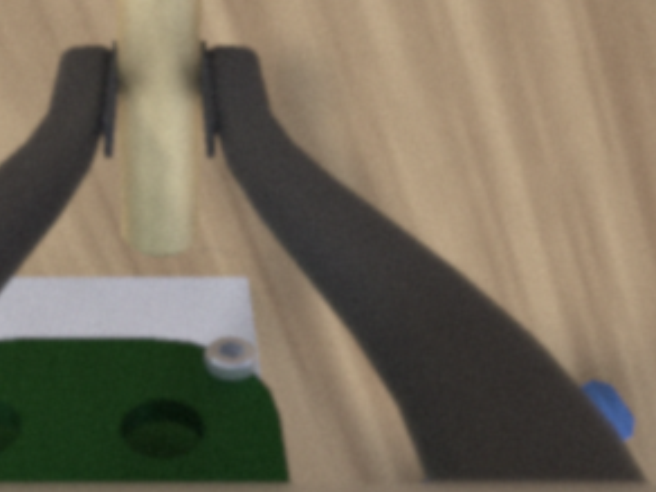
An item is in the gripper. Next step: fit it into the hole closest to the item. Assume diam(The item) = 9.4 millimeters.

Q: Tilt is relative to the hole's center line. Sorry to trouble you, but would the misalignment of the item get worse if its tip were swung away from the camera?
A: Yes

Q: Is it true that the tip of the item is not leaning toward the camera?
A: Yes

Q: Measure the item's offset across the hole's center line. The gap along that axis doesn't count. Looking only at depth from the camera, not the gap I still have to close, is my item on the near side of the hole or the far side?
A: It's on the far side.

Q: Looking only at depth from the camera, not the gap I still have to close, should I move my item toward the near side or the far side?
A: Toward the near side.

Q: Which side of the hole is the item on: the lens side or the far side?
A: the far side
